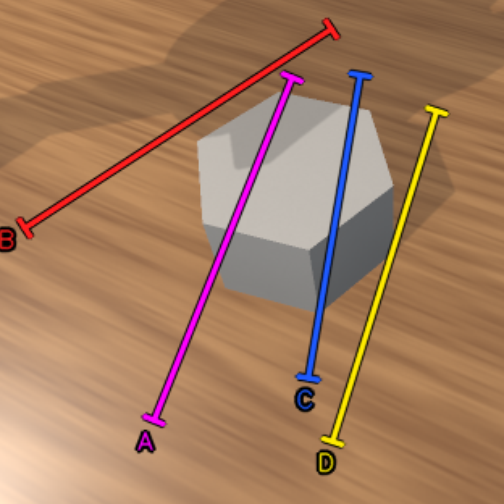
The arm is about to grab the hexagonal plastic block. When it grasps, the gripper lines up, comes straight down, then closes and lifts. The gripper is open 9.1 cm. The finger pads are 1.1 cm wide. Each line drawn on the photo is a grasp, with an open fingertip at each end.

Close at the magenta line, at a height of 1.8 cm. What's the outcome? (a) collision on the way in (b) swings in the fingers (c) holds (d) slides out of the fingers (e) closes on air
c
